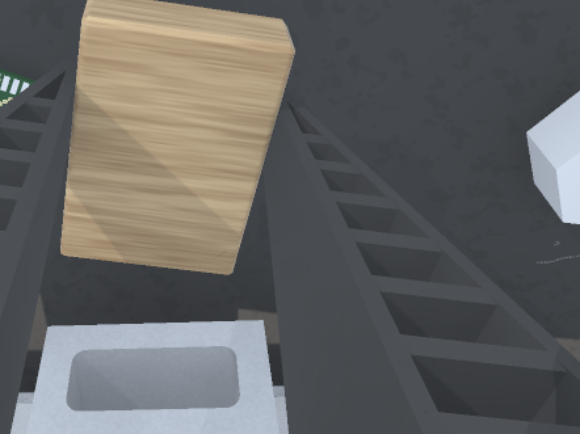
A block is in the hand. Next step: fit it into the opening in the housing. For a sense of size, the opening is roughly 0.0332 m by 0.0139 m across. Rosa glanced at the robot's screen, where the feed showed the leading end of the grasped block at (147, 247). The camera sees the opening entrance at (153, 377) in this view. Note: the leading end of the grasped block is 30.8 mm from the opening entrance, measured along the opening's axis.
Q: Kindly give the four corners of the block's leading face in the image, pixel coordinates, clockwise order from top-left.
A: (71, 221), (223, 240), (226, 274), (64, 255)
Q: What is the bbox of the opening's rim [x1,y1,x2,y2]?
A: [64, 345, 241, 411]
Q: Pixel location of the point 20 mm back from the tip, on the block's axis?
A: (164, 157)
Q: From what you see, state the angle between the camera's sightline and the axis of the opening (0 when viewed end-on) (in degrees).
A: 37
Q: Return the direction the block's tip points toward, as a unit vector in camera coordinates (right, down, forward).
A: [-0.15, 0.84, 0.52]
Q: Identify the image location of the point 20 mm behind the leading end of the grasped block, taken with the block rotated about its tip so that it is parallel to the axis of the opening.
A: (138, 155)
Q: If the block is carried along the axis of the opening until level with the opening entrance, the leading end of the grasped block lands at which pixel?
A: (157, 361)
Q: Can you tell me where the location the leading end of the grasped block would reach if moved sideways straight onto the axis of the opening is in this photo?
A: (141, 262)
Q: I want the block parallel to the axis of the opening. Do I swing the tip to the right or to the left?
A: right
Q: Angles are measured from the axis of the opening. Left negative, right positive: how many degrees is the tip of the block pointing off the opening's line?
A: -12°
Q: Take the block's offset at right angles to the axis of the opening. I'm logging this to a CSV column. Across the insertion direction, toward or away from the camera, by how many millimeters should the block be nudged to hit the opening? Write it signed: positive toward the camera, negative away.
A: 3.6
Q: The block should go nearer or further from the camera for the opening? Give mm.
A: Nearer, 3.6 mm.
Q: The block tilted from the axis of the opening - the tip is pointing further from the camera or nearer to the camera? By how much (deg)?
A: 1 degree further
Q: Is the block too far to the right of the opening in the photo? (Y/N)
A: Y
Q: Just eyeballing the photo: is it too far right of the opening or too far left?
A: It's too far right.
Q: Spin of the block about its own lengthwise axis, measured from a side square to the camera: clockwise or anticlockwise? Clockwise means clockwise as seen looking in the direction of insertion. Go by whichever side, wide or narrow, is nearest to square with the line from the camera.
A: anticlockwise
